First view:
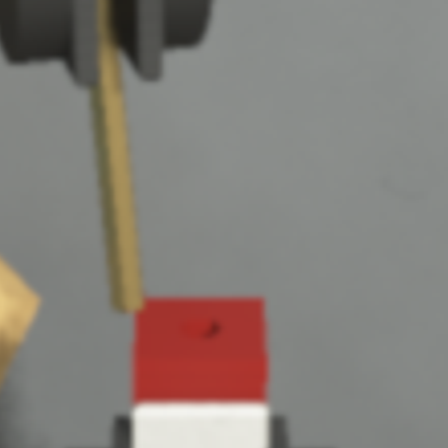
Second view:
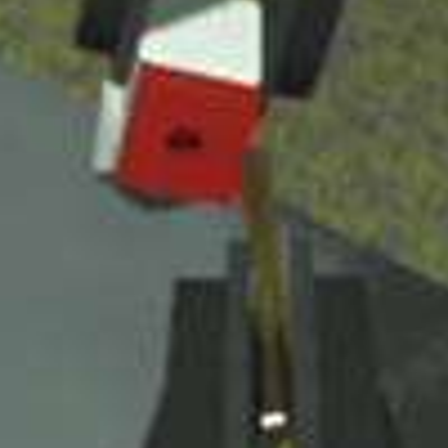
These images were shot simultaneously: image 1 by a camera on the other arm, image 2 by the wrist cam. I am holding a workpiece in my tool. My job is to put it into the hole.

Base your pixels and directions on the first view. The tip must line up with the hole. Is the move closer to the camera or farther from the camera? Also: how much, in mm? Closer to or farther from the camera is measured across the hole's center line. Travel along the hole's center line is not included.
2.1 mm farther

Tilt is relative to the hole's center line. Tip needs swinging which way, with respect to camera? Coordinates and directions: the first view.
Away from the camera.

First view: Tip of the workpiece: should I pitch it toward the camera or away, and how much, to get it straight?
Away, 8°

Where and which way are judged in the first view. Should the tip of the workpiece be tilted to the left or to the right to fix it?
The tip should be tilted to the left.

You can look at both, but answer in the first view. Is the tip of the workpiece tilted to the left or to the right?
The tip is tilted to the right.
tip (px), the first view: [128, 308]
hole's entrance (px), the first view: [200, 328]
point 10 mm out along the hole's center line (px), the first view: [200, 238]
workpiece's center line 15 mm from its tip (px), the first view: [113, 162]
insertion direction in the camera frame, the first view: [0.00, 0.88, 0.47]
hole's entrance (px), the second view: [184, 144]
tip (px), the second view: [253, 156]
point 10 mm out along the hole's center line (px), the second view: [182, 189]
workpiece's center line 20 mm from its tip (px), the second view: [263, 277]
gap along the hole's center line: 3.5 mm
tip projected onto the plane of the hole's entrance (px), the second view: [253, 141]
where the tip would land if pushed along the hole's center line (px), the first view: [129, 338]
